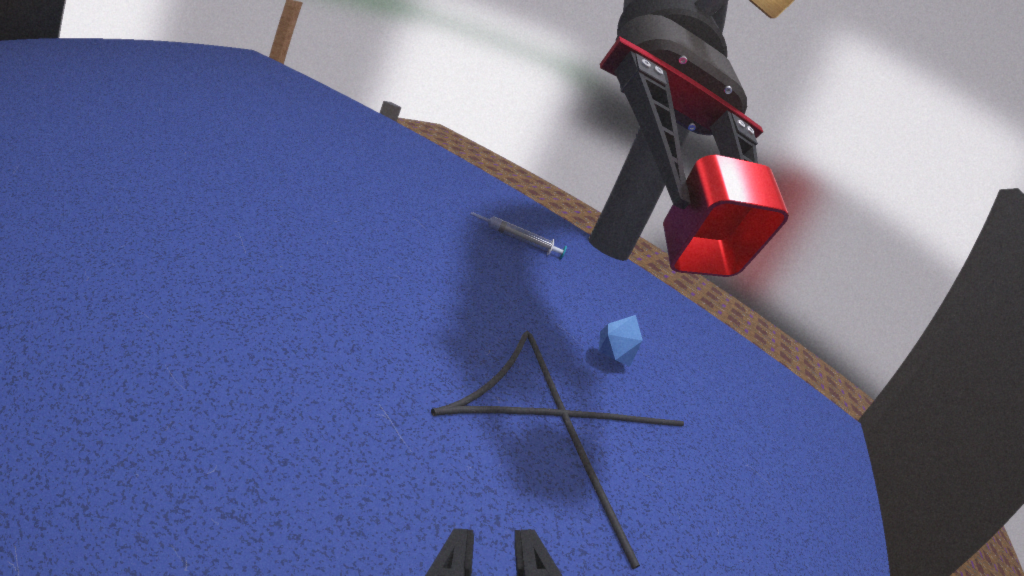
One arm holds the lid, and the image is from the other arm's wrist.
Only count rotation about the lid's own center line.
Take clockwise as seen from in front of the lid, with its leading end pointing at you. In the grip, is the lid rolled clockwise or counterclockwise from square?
Counterclockwise

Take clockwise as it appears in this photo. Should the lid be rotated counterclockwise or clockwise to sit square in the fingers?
Clockwise

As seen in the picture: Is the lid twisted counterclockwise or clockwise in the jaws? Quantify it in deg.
Counterclockwise, 19°

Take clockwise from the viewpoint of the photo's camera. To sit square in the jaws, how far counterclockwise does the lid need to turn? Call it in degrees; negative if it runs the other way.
-19
